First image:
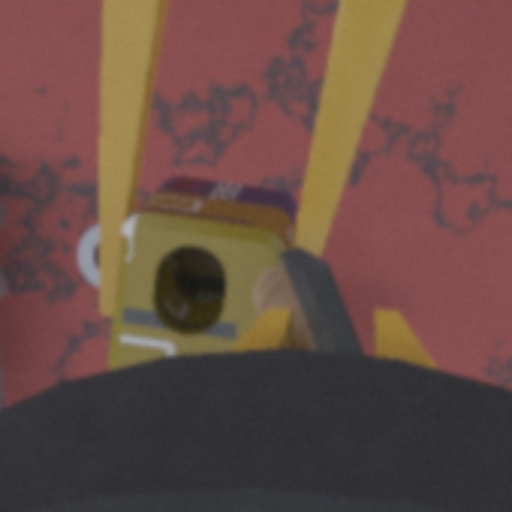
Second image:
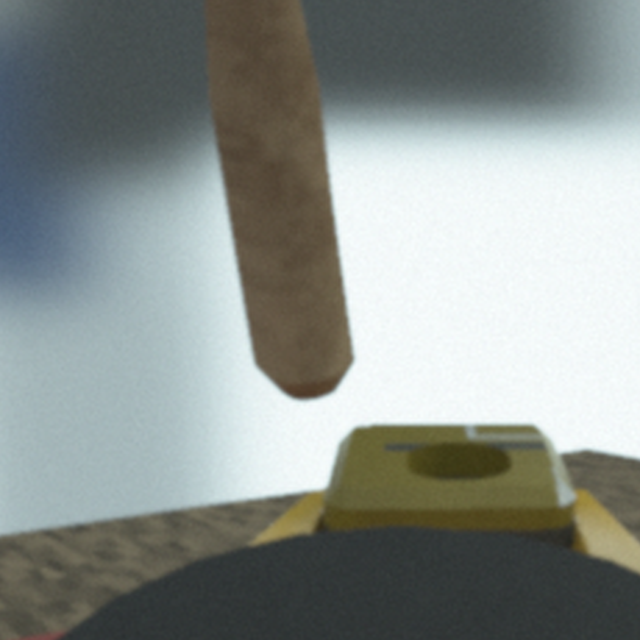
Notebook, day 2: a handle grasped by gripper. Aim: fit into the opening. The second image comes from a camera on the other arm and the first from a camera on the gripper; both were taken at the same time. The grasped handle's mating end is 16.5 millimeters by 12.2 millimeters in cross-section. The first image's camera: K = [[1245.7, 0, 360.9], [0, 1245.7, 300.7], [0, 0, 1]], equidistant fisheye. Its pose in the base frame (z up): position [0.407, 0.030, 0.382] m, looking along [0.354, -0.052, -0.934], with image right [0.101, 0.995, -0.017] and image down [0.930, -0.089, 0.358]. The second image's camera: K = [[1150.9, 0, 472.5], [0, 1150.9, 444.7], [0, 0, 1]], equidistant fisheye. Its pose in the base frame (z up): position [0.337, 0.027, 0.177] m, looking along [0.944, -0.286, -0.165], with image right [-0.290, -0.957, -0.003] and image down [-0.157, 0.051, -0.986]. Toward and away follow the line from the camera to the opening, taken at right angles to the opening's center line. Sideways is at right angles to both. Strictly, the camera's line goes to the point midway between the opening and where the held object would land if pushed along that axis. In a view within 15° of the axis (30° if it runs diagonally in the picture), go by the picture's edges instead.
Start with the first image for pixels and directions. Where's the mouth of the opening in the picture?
(189, 291)

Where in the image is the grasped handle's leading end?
(288, 303)

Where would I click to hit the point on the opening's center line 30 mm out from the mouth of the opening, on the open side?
(167, 332)

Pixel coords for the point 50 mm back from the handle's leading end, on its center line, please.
(310, 331)

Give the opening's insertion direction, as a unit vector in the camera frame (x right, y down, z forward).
[0.00, -0.25, 0.97]

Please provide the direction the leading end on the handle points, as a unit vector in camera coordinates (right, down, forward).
[-0.13, -0.08, 0.99]

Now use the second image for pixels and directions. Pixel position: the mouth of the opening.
(458, 460)

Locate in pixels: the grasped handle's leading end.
(308, 387)

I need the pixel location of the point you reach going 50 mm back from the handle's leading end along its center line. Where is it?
(253, 18)

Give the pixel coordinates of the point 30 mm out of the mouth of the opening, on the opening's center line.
(458, 248)

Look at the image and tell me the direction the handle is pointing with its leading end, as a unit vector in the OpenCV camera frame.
[0.09, 0.89, 0.45]

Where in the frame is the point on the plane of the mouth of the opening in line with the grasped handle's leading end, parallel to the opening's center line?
(311, 468)

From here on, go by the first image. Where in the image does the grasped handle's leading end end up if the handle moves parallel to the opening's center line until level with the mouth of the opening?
(291, 289)

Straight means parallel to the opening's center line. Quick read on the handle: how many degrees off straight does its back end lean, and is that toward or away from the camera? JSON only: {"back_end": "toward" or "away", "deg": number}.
{"back_end": "toward", "deg": 12}

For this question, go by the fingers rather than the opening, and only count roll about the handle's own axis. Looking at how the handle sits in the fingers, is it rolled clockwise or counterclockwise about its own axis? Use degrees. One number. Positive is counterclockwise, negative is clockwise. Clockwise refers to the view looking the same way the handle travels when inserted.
22

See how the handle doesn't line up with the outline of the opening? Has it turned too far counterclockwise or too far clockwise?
counterclockwise

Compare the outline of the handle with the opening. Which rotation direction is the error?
Counterclockwise

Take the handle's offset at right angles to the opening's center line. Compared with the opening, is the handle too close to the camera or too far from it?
Too close

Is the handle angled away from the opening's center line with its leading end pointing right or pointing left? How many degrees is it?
left, 3 degrees

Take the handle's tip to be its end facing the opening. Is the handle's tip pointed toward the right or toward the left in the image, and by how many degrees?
Toward the left, 3°

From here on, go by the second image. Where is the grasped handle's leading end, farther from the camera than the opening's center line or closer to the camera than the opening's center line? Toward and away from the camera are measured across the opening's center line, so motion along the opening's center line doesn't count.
closer

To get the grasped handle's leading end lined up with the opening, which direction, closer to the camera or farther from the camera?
farther
